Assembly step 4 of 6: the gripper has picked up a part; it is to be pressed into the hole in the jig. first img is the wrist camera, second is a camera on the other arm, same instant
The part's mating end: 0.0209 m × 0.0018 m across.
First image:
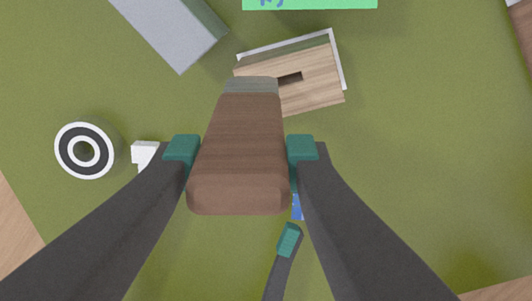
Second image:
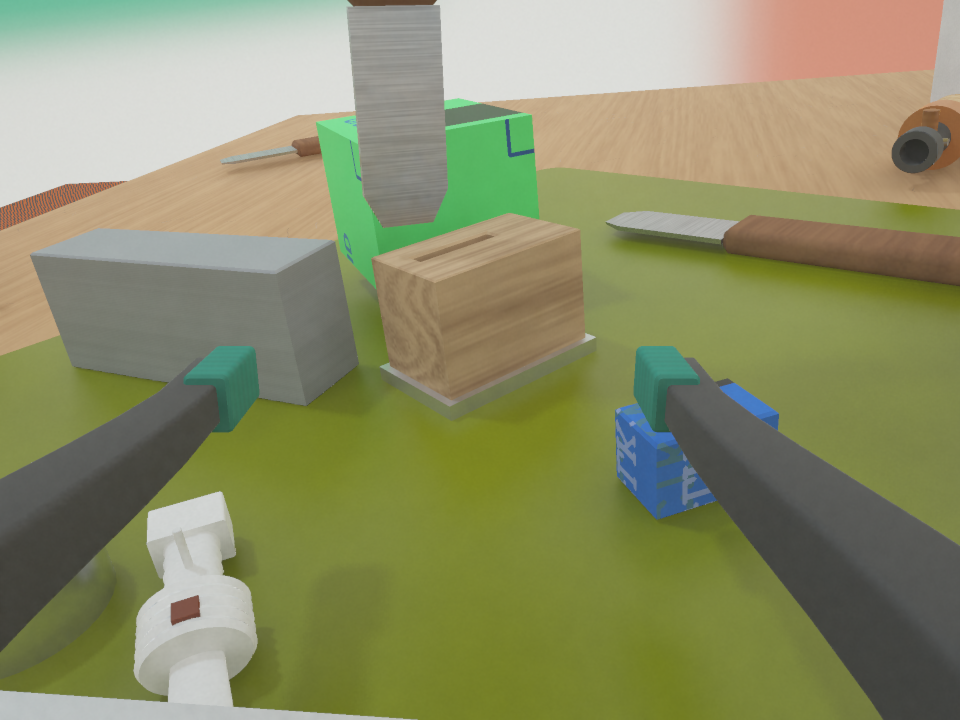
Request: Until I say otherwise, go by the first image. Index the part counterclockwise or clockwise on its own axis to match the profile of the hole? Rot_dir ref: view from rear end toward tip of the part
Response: counterclockwise

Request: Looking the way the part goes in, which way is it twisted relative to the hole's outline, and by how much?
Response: Clockwise, 16°

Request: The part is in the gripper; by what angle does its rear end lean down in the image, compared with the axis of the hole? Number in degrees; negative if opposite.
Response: -1

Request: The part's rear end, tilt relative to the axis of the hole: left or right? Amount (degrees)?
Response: 5° right

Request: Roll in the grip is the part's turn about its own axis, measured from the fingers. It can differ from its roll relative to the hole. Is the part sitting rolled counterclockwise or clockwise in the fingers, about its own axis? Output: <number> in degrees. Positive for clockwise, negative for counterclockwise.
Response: 0

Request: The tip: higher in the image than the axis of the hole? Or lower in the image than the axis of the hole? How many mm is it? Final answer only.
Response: 4 mm higher
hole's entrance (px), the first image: [277, 82]
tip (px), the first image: [253, 76]
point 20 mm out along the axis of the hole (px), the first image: [273, 93]
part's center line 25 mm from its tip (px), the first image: [251, 89]
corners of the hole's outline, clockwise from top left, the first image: [250, 84], [301, 71], [303, 80], [253, 93]
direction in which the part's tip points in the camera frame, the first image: [0.00, -0.32, 0.95]
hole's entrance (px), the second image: [455, 245]
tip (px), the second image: [408, 224]
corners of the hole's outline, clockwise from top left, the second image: [411, 257], [486, 232], [497, 234], [421, 260]
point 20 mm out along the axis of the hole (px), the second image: [445, 165]
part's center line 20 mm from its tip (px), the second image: [402, 140]
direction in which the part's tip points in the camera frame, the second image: [0.03, 0.92, 0.39]
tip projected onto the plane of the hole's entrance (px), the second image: [412, 250]
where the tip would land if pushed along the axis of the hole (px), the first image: [254, 73]
